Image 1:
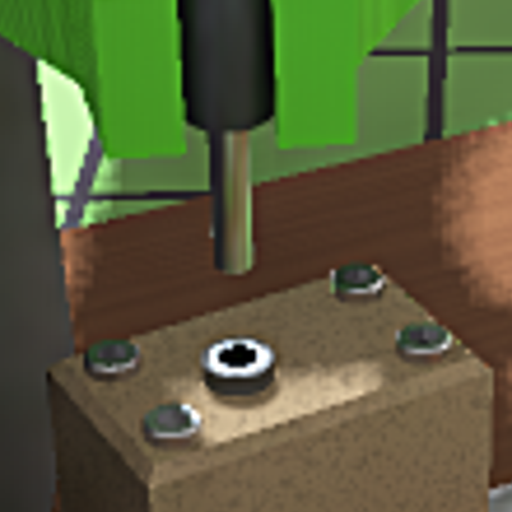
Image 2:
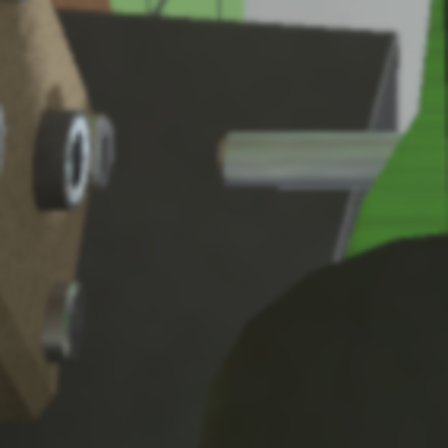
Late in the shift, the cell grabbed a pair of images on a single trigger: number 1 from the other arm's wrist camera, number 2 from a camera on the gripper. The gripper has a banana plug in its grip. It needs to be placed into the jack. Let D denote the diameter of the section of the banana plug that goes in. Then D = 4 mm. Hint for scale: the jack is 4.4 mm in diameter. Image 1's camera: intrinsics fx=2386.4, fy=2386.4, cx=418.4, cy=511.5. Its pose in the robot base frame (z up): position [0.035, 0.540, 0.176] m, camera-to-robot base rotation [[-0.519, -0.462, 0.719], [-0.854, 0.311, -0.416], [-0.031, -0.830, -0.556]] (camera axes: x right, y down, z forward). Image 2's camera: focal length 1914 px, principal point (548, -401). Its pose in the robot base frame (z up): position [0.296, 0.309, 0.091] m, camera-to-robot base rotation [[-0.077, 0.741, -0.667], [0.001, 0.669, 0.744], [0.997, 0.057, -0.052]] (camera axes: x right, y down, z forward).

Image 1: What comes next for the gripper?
It's lined up and straight, so slide it straight in.
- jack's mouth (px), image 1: (237, 356)
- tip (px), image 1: (233, 268)
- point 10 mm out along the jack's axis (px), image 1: (234, 276)
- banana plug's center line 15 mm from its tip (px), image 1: (228, 138)
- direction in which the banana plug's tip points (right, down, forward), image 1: [-0.01, 0.79, 0.61]
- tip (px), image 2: (221, 159)
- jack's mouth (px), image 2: (77, 159)
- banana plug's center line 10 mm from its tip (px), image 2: (352, 159)
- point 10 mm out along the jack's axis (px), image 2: (208, 159)
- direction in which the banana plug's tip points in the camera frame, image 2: [-1.00, 0.00, 0.00]
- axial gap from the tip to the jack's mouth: 0.0110 m
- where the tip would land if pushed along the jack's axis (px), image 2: (77, 159)
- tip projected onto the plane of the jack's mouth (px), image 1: (237, 357)
